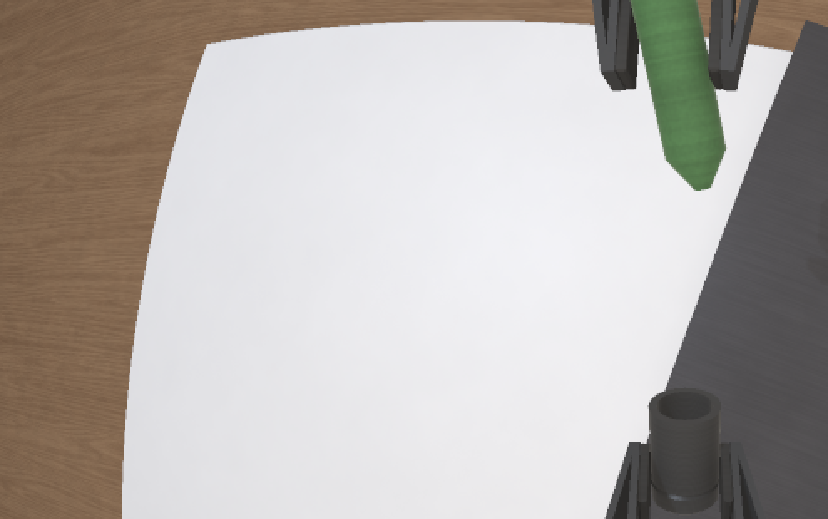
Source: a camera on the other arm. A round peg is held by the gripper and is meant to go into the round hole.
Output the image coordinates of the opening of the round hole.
(684, 405)

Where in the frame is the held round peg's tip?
(702, 188)

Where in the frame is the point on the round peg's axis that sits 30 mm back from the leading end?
(670, 31)

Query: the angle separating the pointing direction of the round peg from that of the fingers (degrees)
27 degrees

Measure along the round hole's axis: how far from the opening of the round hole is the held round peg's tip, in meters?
0.0444 m

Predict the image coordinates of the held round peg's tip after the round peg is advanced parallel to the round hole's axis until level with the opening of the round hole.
(700, 396)

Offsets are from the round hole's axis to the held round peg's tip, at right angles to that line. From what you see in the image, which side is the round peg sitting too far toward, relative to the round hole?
The right

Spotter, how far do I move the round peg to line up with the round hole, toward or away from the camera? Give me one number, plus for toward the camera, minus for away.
+3.6 mm

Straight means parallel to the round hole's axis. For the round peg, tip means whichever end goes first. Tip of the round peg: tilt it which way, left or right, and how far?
11° to the left

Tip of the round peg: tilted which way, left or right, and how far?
11° to the right

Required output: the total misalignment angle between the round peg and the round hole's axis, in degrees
11 degrees
